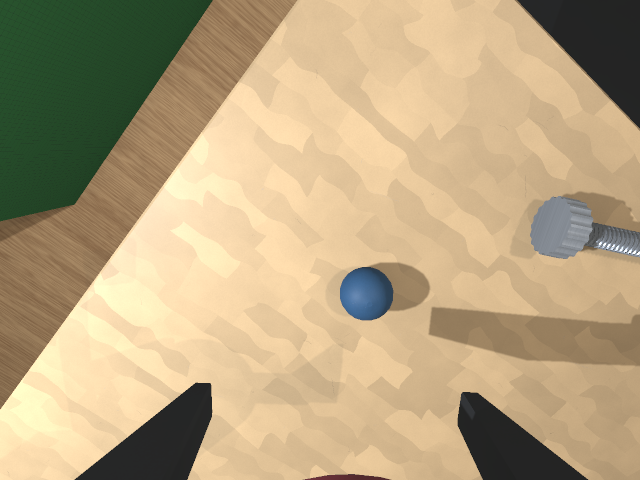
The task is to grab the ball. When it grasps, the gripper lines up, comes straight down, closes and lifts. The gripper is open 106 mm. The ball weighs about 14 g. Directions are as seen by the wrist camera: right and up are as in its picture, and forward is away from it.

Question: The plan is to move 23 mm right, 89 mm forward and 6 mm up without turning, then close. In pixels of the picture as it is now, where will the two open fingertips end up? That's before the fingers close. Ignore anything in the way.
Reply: (285, 333) and (444, 339)

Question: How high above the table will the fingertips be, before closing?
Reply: 26 mm

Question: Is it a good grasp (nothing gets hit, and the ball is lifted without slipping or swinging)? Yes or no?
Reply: No

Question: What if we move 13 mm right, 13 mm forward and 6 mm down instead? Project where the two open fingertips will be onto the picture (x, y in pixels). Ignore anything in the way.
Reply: (248, 400) and (477, 408)

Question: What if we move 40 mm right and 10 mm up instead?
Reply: (305, 374) and (552, 383)

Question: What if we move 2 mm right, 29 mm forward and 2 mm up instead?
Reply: (232, 371) and (442, 378)

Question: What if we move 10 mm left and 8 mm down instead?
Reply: (188, 416) and (436, 425)
